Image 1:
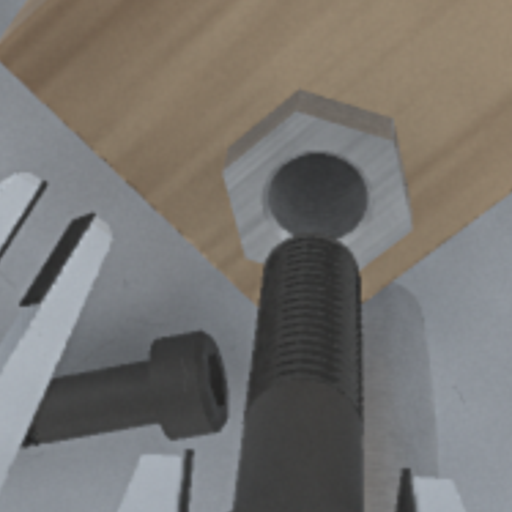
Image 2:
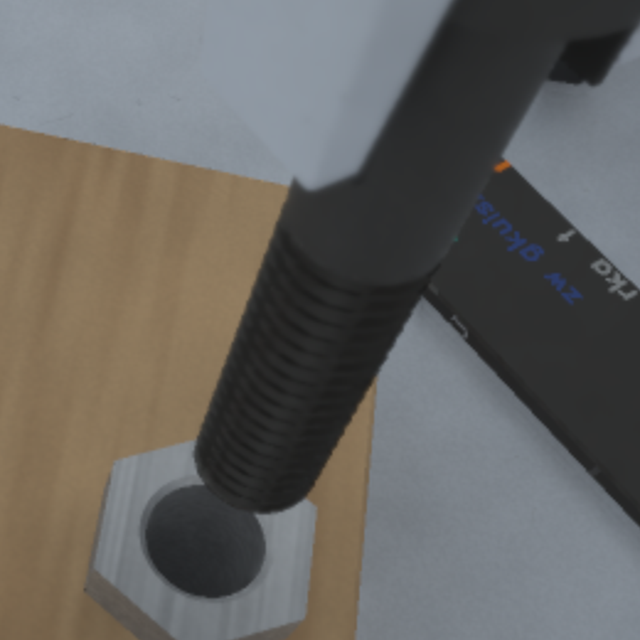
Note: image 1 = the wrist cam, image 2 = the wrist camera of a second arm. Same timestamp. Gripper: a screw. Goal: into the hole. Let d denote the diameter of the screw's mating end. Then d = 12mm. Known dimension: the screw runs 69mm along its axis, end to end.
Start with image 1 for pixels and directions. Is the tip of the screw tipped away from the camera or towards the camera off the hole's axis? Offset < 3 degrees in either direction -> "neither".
away

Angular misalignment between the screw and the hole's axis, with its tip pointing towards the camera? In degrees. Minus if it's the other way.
-4
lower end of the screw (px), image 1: (311, 275)
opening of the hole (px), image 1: (317, 201)
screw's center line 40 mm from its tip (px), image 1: (301, 462)
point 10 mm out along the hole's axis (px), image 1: (315, 237)
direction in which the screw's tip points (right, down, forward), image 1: [0.04, -0.35, 0.94]
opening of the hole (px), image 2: (207, 537)
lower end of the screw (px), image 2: (254, 461)
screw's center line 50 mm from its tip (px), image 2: (445, 51)
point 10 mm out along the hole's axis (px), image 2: (230, 501)
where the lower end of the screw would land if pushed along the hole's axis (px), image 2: (207, 537)
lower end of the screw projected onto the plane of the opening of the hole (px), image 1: (317, 201)
